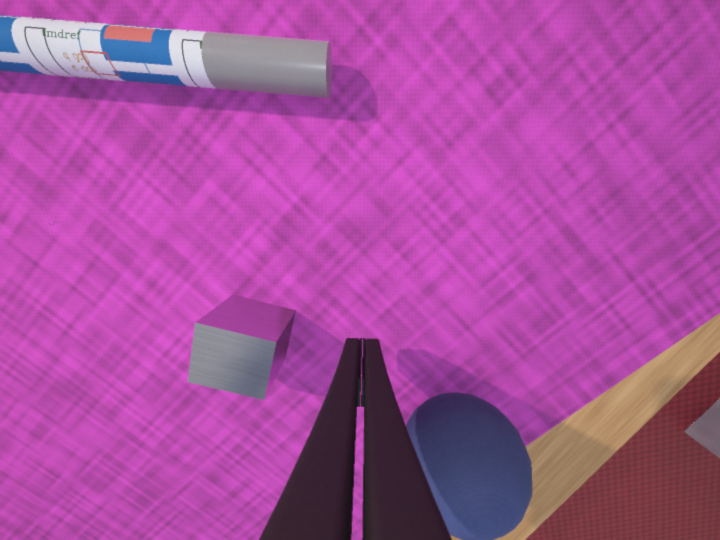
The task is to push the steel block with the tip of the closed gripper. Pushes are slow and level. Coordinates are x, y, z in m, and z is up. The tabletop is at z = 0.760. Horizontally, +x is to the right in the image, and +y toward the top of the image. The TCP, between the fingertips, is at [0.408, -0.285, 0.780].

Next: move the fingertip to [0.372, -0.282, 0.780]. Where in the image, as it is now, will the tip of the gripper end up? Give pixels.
[270, 341]

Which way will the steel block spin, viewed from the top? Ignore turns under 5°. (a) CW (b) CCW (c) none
b
